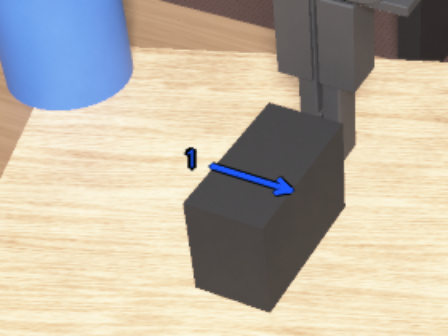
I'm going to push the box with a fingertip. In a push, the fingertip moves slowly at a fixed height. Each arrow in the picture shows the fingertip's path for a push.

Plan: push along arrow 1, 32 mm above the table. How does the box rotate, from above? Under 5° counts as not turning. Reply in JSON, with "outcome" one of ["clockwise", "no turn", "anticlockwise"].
{"outcome": "clockwise"}
